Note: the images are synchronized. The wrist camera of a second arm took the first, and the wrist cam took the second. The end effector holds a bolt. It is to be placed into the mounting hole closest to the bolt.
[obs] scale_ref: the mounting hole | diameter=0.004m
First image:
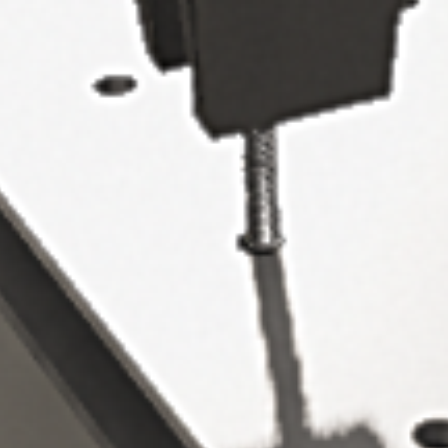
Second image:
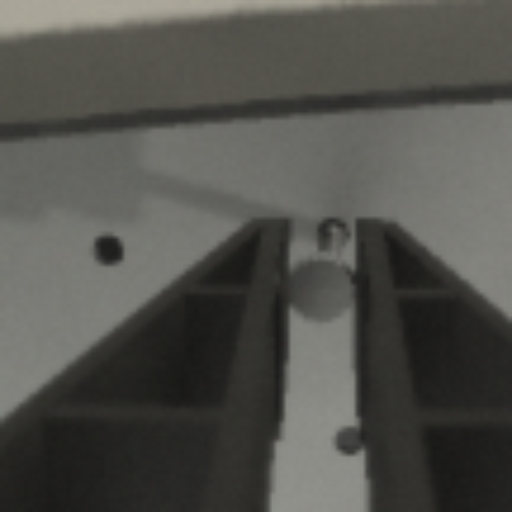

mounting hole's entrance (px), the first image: (259, 241)
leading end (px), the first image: (263, 238)
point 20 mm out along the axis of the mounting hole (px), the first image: (245, 9)
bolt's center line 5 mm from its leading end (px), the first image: (261, 184)
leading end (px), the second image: (332, 237)
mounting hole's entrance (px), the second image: (332, 234)
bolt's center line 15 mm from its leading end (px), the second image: (323, 276)
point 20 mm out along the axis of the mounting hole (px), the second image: (328, 288)
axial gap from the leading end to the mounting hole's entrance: 0 mm
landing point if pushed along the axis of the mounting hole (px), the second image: (332, 236)
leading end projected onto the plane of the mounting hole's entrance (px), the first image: (263, 240)
